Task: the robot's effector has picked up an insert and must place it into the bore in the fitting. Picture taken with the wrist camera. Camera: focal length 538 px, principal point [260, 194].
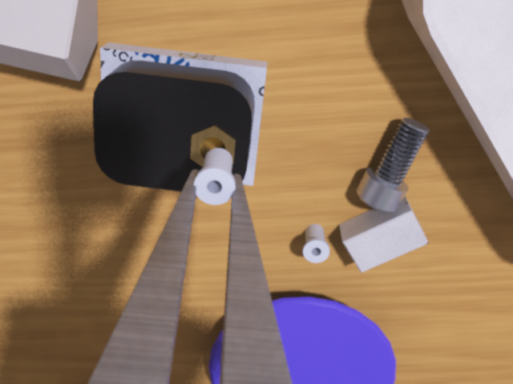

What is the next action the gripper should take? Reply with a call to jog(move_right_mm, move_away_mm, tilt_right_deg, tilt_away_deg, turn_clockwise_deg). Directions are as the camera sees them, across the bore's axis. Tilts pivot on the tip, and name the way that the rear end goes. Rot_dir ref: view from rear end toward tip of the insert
jog(-3.0, 11.3, -3, -2, 0)

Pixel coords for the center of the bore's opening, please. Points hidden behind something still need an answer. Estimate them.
[212, 149]

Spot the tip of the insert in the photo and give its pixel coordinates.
[218, 160]

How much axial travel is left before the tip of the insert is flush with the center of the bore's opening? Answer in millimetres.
33.2 mm

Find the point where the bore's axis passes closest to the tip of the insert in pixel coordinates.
[198, 189]

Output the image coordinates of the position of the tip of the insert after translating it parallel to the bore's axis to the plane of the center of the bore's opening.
[229, 124]

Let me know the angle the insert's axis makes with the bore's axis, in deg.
4
